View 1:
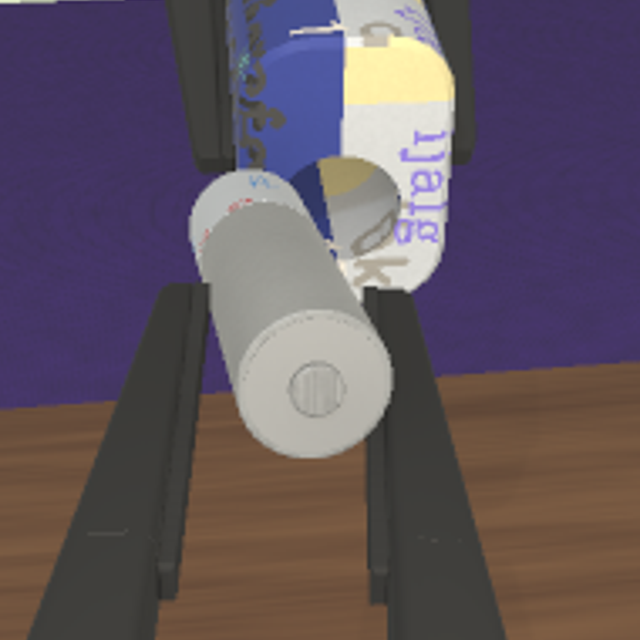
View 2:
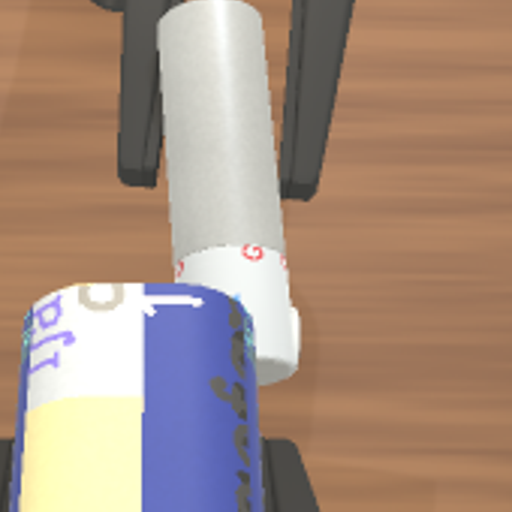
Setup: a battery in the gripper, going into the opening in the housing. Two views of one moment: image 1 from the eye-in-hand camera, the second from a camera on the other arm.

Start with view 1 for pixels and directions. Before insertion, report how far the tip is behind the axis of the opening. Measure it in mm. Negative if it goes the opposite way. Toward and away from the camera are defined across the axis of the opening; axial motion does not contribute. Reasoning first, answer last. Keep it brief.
View 1: tip at (247, 225), opening at (338, 209)
View 2: tip at (239, 375), opening at (146, 393)
Let g be the gap along the axis, d the offset away from view 1's camera, and s the offset to the right in view 1
s ≈ -11.4 mm
In view 1 it looks -0.5 mm out along the axis: 0.56 g + 0.82 d + 0.04 s = -0.5
In view 2 it looks 2.3 mm out along the axis: 0.85 g - 0.53 d + 0.07 s = 2.3
Solving: g = 2.5 mm, d = -1.8 mm
So: -1.8
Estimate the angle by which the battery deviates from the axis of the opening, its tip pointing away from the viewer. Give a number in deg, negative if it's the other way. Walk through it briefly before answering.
Tip at (247, 225)
50 mm back along its center line: (315, 386)
If it were straight, that would be at (282, 528)
The difference has a component of 115.9 px toward the viewer
At about 8.2 px/mm, that's 115.9 / 8.2 = 14.1 mm
Its rear end leans asin(14.1 / 50) = 16° that way, so its tip points away from the viewer
So: 16
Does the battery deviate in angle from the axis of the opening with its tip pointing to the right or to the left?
left
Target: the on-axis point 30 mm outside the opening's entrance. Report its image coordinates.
(371, 365)
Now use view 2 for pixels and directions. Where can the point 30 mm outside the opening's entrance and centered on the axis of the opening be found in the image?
(147, 206)
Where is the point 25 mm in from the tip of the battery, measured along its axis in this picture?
(223, 190)
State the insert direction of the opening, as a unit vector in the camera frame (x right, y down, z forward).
[-0.01, 0.79, -0.61]
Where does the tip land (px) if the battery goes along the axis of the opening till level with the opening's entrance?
(240, 393)
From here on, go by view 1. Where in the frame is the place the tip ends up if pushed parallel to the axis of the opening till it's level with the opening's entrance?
(246, 213)
